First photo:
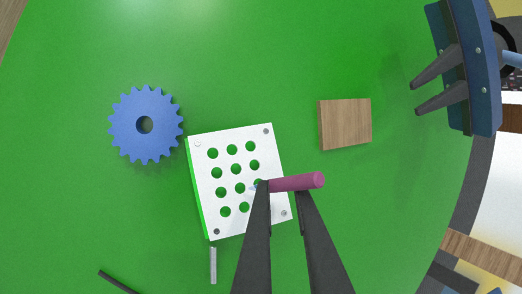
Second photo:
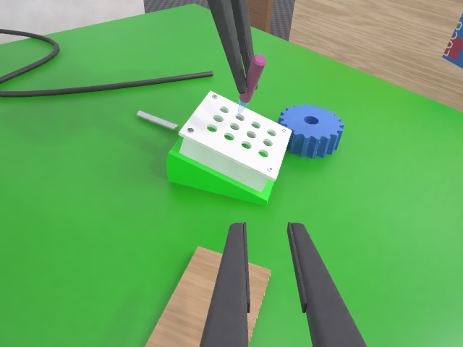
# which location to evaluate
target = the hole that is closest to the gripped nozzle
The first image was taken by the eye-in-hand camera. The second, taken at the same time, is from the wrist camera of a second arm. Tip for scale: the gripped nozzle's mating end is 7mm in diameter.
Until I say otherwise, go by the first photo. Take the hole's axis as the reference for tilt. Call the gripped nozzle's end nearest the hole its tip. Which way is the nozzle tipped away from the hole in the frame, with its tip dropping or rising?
dropping
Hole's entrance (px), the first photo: [240, 188]
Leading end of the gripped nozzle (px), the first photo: [249, 188]
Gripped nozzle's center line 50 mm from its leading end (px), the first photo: [314, 180]
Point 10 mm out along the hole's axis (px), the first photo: [243, 188]
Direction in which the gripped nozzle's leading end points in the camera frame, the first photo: [-0.58, 0.21, 0.79]
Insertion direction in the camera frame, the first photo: [-0.27, 0.16, 0.95]
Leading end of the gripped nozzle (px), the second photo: [238, 114]
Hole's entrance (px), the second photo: [234, 126]
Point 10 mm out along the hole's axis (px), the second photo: [239, 115]
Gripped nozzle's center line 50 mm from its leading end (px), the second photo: [258, 63]
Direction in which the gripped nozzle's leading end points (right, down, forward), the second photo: [-0.19, 0.39, 0.90]
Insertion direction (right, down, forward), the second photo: [-0.32, 0.65, 0.69]
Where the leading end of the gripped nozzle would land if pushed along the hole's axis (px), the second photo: [232, 128]
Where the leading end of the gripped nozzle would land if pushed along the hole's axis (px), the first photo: [244, 188]
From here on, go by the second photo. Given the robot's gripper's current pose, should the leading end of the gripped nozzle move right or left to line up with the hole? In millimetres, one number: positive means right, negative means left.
1
